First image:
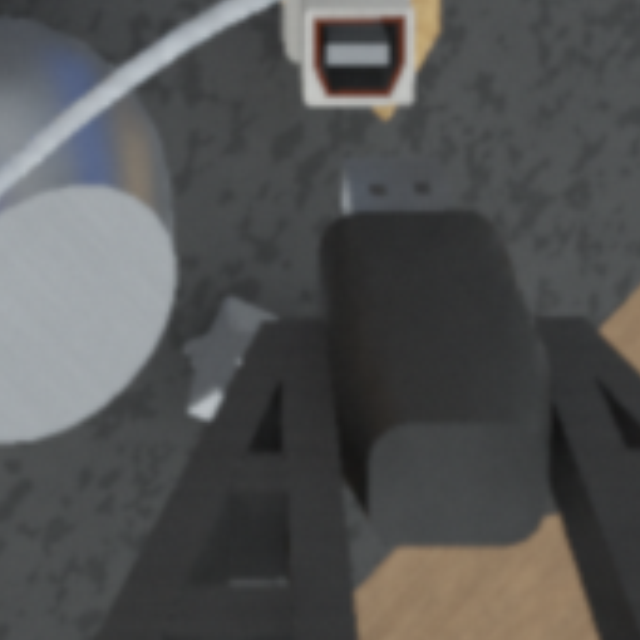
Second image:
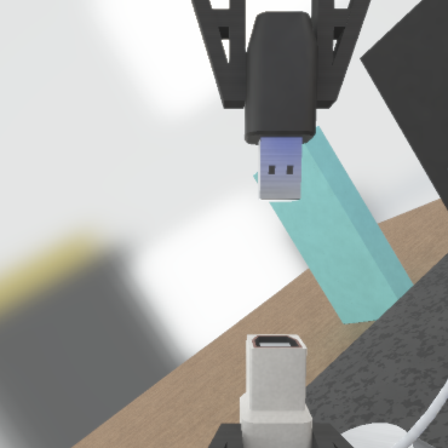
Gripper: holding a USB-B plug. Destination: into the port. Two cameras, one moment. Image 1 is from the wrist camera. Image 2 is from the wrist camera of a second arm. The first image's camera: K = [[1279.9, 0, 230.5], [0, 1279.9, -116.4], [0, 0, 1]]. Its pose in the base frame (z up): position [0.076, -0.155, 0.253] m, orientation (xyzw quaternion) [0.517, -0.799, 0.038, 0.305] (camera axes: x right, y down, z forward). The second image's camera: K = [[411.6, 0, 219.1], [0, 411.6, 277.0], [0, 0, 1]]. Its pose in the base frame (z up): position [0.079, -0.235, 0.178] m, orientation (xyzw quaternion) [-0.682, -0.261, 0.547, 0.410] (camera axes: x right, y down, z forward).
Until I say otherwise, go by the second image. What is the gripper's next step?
It's lined up and straight, so guide it straight in.
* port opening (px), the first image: (359, 57)
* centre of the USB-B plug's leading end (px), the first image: (390, 195)
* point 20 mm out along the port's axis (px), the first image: (378, 143)
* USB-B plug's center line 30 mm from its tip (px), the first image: (446, 438)
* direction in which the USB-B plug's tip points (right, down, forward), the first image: [0.01, -0.26, 0.97]
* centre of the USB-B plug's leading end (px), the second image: (277, 200)
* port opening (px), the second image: (275, 341)
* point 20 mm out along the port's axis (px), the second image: (276, 247)
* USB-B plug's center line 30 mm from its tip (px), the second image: (280, 44)
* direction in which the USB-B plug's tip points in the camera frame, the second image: [0.00, 0.99, 0.13]
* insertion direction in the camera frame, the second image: [0.00, 0.99, 0.13]
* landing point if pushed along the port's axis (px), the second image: (275, 341)
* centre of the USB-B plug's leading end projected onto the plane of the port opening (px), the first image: (359, 57)
